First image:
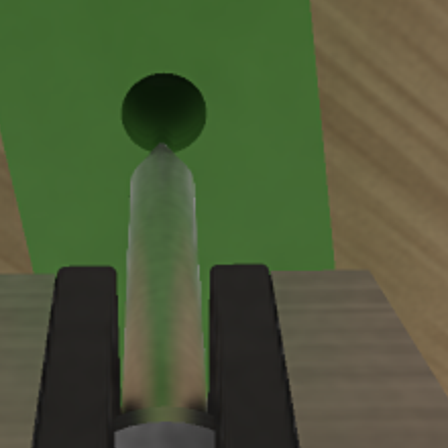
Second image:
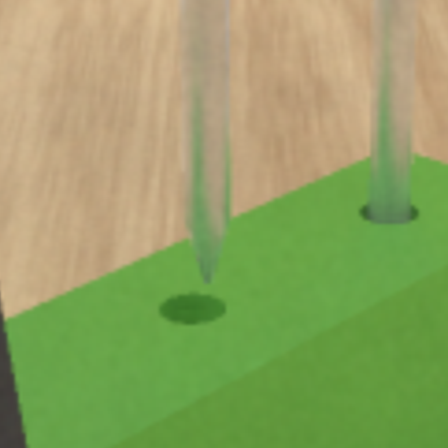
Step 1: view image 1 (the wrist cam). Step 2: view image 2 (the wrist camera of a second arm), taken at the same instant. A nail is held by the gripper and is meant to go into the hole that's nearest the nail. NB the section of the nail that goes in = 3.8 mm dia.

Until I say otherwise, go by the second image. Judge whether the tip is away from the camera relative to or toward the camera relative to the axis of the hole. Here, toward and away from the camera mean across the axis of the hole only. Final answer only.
Away
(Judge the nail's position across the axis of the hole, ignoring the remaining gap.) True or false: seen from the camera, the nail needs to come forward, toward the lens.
True
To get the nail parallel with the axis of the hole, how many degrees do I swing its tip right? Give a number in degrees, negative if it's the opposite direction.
0
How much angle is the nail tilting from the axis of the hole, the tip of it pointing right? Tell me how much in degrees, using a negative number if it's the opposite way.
0
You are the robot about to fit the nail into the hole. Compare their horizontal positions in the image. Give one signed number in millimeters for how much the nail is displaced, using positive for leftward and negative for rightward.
-1 mm
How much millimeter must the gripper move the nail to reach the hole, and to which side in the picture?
1 mm to the left
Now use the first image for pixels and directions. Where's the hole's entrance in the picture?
(163, 114)
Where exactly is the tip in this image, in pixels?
(161, 147)
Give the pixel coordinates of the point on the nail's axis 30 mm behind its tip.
(164, 425)
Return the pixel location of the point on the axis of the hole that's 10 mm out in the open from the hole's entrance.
(164, 180)
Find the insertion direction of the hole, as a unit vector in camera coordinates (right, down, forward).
[0.01, -0.54, 0.84]
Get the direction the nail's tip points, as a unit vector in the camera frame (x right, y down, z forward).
[0.01, -0.54, 0.84]
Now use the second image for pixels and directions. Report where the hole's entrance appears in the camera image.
(192, 308)
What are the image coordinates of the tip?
(208, 283)
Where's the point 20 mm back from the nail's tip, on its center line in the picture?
(204, 43)
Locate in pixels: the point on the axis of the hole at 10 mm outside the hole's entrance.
(190, 192)
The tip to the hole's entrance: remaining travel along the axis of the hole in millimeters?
2 mm
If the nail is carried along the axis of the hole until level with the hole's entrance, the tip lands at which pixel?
(208, 304)
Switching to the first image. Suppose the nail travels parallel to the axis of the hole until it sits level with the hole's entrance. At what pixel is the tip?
(161, 135)
